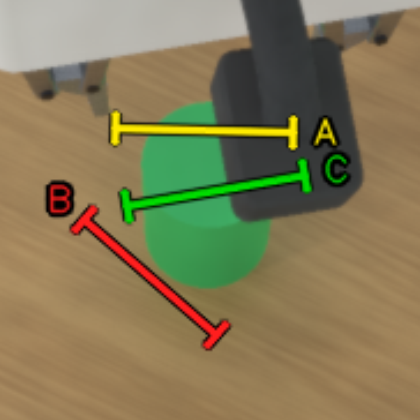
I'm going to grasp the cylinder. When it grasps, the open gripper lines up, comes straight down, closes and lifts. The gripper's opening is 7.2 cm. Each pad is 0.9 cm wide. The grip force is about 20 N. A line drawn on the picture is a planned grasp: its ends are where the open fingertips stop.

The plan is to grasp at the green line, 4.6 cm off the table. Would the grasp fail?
No
